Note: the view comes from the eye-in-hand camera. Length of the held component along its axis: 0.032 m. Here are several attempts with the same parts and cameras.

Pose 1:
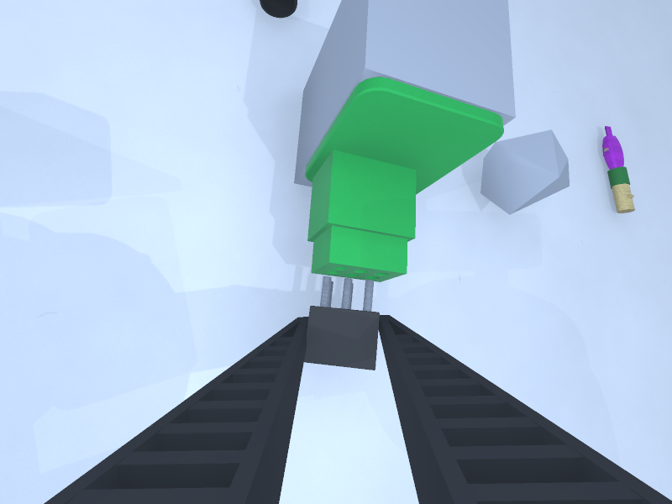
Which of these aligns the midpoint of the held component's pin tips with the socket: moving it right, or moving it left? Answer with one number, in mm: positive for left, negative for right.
-3.0

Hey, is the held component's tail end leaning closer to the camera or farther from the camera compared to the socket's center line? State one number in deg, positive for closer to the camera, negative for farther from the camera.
1

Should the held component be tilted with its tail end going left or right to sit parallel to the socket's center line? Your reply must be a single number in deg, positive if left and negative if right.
-2

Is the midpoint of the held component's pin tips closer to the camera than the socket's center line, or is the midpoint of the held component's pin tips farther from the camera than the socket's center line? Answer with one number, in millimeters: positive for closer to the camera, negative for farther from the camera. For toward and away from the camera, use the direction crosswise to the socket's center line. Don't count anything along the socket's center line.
-8.9
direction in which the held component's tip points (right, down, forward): [0.11, -0.96, 0.27]

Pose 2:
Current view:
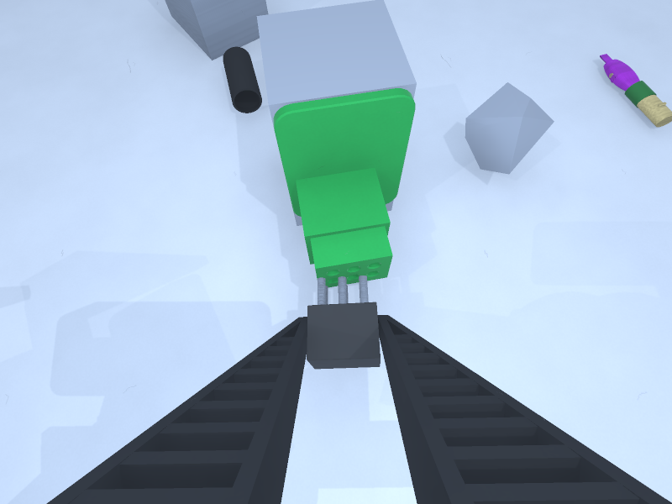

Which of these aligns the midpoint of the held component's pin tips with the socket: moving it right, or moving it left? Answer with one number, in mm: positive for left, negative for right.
-4.8

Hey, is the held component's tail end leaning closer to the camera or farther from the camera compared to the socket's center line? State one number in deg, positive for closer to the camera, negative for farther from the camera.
1

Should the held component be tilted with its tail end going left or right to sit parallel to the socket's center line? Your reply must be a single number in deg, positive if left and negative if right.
-9

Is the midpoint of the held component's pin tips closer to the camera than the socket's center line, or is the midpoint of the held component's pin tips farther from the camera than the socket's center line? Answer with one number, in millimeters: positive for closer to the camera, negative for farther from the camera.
-2.3
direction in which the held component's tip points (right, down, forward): [-0.01, -0.89, 0.45]

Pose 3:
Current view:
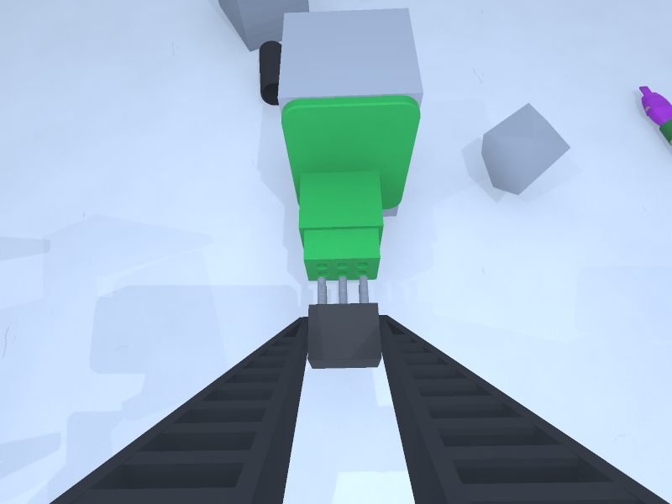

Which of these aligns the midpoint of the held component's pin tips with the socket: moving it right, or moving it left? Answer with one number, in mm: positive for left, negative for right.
0.0

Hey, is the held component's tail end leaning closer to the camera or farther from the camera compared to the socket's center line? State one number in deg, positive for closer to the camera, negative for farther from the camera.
0

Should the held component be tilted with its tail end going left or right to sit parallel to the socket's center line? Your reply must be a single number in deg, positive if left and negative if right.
0

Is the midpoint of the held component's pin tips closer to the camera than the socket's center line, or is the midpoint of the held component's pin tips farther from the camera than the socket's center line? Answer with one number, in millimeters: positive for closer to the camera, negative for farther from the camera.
0.0
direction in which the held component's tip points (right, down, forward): [-0.01, -0.89, 0.45]

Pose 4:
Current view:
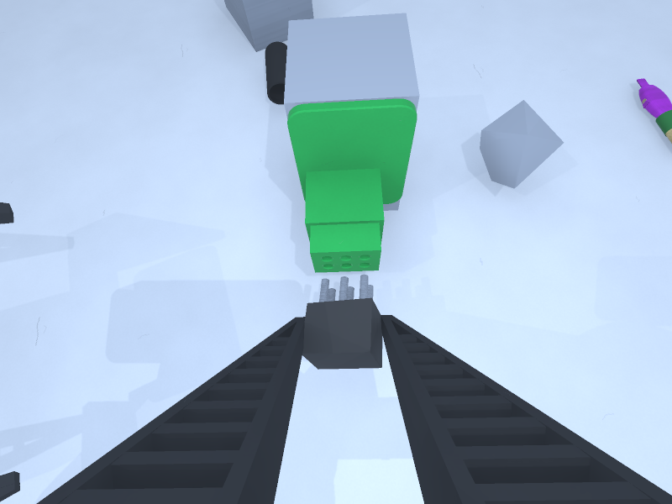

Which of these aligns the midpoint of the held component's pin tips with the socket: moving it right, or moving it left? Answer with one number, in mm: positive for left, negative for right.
0.3

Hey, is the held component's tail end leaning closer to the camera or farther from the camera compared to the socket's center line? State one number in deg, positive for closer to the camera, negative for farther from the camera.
9

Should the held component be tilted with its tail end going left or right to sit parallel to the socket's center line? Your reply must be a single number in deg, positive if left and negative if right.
-5

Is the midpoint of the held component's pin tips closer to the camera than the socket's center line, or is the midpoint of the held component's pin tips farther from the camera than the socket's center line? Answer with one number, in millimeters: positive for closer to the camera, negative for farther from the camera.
6.5
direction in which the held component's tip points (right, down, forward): [0.08, -0.82, 0.56]
